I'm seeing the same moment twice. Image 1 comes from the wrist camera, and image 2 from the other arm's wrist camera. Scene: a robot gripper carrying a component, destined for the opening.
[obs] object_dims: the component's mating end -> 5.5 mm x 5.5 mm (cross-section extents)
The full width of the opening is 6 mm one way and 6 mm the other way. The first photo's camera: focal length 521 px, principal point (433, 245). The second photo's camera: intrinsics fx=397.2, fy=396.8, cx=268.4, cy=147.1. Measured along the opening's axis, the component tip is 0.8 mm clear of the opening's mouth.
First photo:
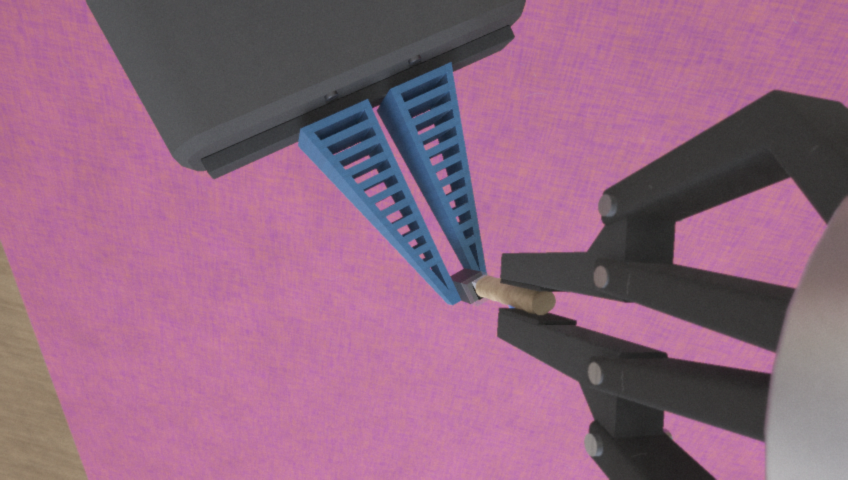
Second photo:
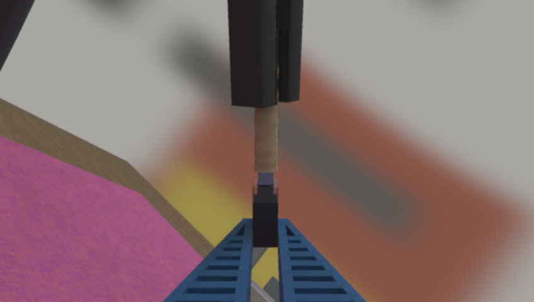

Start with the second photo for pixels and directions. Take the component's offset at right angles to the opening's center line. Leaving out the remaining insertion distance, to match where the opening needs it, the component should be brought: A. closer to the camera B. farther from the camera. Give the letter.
B

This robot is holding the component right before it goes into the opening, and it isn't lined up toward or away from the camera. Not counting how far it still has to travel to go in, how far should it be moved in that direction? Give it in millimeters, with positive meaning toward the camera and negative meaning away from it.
-2 mm

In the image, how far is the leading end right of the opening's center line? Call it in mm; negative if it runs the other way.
0

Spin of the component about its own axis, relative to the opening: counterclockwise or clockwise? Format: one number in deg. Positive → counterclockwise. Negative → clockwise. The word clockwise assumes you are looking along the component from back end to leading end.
0

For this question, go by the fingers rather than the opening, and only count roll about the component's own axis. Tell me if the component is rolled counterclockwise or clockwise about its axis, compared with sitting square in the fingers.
Counterclockwise

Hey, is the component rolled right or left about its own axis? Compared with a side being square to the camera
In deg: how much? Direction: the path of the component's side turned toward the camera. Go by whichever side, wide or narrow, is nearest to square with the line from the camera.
Unclear from this view: probably between 7 deg left and 24 deg right. A closer look or another angle would help.
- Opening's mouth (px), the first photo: (482, 289)
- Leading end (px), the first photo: (480, 284)
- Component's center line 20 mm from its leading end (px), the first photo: (505, 291)
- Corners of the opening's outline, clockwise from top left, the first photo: (472, 286), (485, 278), (492, 292), (479, 300)
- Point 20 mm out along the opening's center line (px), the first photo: (506, 295)
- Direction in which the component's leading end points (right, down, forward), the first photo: [-0.32, -0.04, 0.95]
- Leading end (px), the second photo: (265, 182)
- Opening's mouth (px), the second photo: (265, 183)
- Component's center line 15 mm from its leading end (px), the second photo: (265, 142)
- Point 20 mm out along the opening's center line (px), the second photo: (265, 130)
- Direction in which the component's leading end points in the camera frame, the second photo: [-0.01, 0.98, 0.21]
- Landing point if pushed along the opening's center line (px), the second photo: (265, 185)
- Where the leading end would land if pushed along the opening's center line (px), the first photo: (479, 284)
